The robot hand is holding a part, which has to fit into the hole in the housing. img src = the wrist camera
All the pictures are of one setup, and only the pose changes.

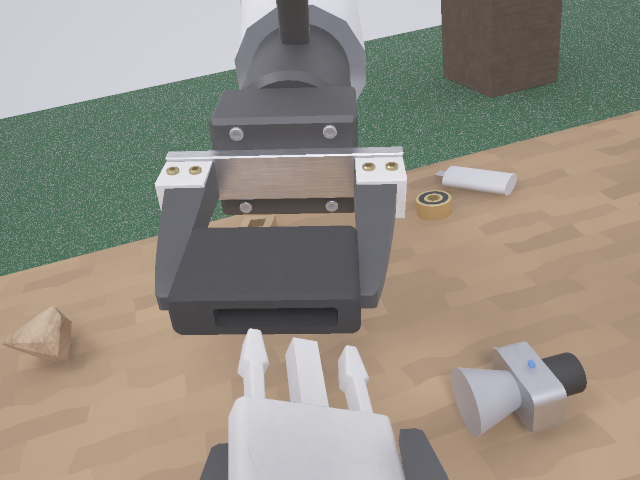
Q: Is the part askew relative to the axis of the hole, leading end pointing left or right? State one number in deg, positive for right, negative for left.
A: -8.9

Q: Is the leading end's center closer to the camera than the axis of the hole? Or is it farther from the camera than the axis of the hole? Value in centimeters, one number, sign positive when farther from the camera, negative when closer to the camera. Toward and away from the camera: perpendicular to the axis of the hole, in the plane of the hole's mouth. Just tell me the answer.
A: +0.14

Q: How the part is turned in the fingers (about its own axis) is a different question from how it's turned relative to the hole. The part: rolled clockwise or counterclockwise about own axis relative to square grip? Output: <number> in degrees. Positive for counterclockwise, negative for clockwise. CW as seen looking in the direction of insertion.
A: -22.8
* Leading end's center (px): (300, 346)

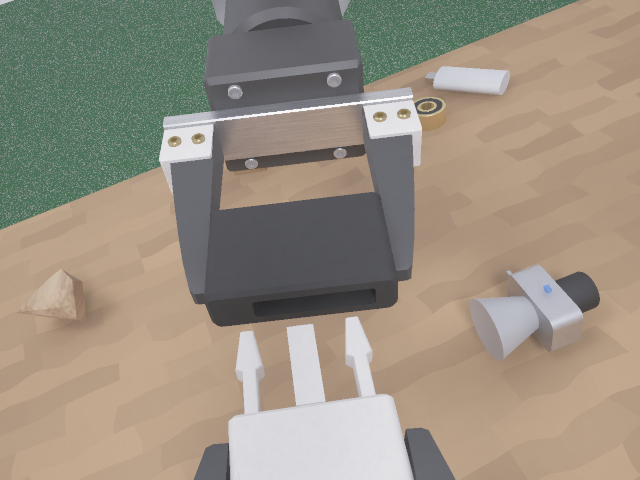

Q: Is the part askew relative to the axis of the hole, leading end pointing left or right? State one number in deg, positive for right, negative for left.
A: -3.8

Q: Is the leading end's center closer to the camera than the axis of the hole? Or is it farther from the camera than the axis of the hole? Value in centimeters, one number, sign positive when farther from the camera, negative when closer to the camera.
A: -0.36

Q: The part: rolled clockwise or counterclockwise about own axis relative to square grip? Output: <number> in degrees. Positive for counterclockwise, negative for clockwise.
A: 0.0
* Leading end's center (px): (300, 331)

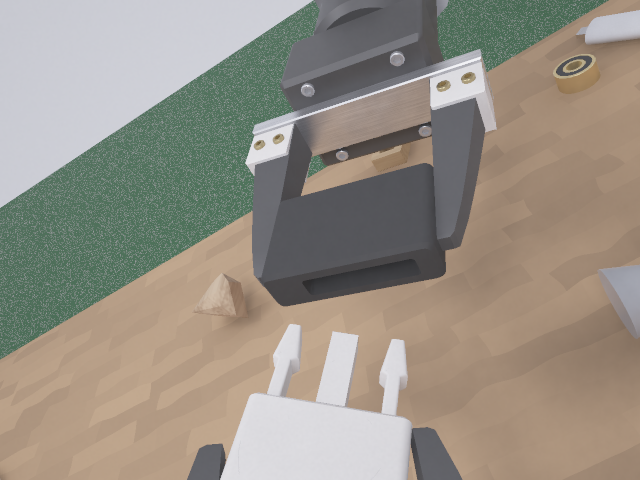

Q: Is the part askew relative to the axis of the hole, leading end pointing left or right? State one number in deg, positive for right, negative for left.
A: +4.8

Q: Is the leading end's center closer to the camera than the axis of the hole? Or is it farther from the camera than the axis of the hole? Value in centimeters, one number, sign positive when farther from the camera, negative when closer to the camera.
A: +0.18

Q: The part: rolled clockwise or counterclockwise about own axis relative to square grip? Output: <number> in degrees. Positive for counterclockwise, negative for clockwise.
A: -1.2
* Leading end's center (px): (345, 340)

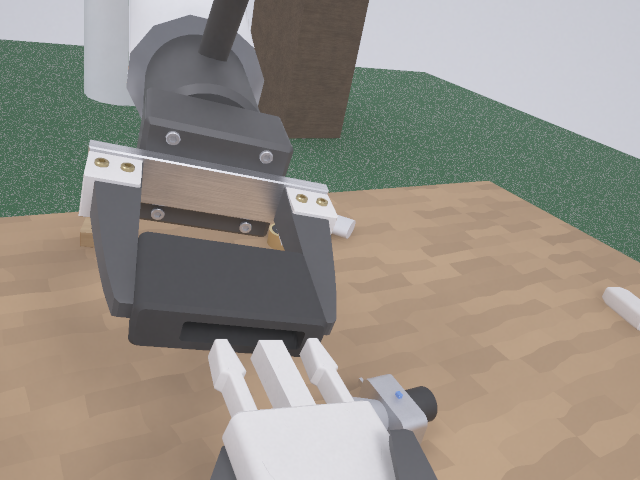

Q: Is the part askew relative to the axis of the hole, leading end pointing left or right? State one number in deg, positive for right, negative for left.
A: -11.7

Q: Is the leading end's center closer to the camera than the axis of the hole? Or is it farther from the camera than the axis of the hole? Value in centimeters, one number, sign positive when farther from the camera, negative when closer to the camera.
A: -0.33

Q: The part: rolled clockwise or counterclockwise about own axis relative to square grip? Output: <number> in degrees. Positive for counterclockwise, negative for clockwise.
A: -27.9
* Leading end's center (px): (265, 347)

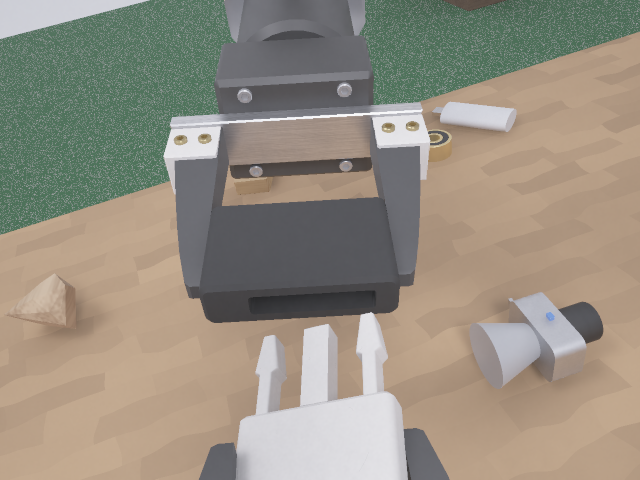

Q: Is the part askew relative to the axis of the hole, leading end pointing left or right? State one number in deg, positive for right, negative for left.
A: +3.4

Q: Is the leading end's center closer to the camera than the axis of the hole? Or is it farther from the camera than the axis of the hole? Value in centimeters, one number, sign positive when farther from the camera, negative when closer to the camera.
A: +0.19

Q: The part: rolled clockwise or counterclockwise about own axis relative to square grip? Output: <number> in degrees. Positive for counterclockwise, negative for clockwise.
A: +20.8
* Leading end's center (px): (321, 332)

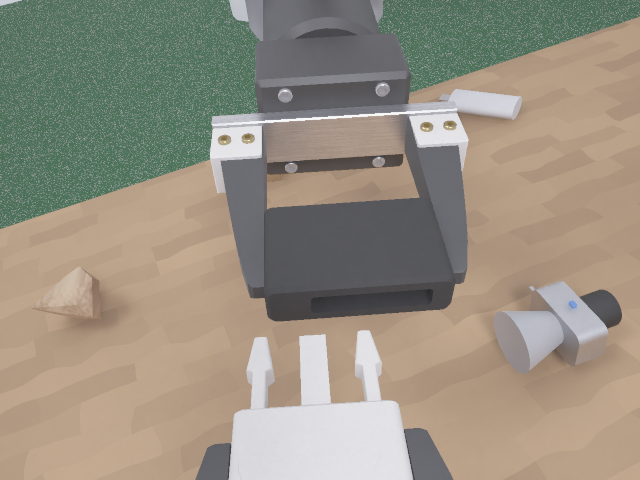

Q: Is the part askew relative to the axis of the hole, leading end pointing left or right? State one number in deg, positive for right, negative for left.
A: +0.2

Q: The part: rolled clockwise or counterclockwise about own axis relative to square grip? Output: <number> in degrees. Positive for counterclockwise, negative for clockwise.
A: -0.1
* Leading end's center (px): (312, 342)

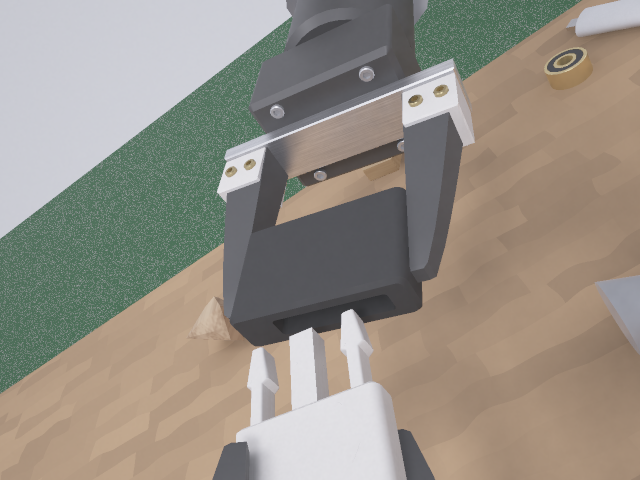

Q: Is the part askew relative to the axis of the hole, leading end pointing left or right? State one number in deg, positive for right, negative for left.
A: -8.8

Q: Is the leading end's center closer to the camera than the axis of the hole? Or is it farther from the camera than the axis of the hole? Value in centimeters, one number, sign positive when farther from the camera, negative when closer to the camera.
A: +0.25

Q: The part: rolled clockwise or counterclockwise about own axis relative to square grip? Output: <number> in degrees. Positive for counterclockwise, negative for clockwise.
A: +27.6
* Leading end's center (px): (306, 337)

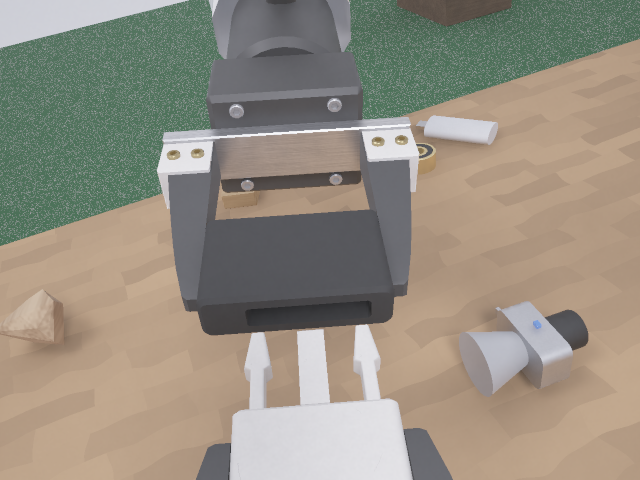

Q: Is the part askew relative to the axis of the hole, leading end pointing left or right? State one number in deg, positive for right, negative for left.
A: 0.0

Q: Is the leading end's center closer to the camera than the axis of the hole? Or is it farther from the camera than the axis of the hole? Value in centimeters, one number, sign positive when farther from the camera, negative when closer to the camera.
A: 0.00

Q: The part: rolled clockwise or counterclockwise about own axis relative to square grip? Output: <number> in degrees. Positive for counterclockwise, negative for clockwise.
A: 0.0
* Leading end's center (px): (310, 336)
